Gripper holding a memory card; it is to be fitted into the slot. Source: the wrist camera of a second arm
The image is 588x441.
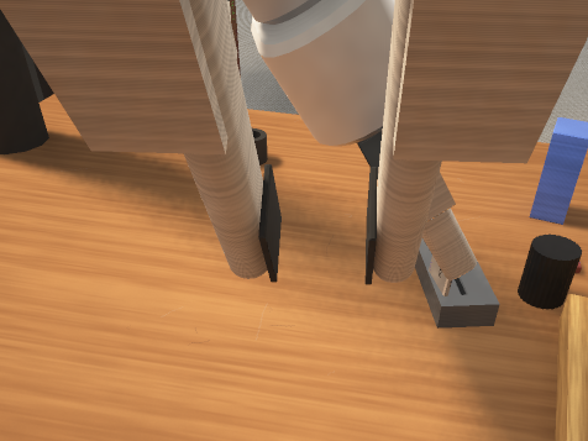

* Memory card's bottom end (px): [437, 283]
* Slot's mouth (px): [458, 280]
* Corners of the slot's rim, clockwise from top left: [449, 267], [454, 267], [466, 294], [461, 294]
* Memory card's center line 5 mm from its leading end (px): [439, 275]
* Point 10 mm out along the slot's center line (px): [461, 264]
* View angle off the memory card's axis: 59°
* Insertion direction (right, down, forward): [-0.05, 0.75, 0.65]
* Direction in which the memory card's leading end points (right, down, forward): [-0.13, 0.77, 0.62]
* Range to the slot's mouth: 31.2 cm
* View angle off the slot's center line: 56°
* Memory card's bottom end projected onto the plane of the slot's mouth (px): [437, 287]

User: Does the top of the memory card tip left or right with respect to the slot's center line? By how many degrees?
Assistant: Right, 4°

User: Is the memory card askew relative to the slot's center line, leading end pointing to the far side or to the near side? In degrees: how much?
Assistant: Near side, 3°

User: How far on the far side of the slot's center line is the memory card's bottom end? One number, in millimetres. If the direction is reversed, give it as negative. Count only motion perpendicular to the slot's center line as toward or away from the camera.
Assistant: -9.7

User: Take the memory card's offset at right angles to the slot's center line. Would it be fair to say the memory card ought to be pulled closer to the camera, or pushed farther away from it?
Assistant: pushed
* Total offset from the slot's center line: 13.9 mm
